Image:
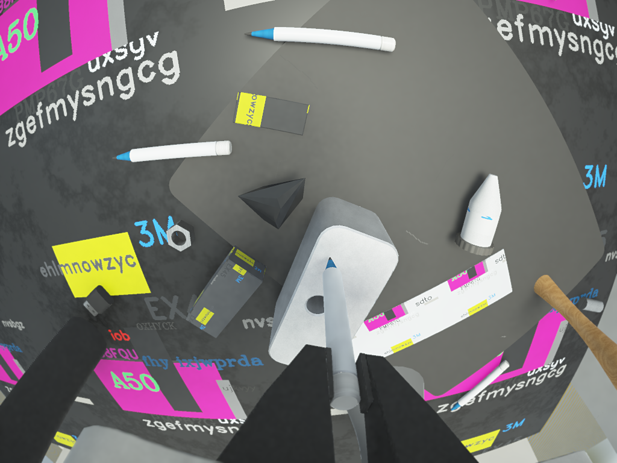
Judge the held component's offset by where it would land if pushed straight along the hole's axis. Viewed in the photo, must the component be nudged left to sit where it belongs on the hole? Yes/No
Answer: Yes

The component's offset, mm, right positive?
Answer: 8.8 mm

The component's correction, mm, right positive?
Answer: -8.8 mm

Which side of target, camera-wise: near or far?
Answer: Near.

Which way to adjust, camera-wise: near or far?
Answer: Far.

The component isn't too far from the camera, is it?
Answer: No, it isn't.
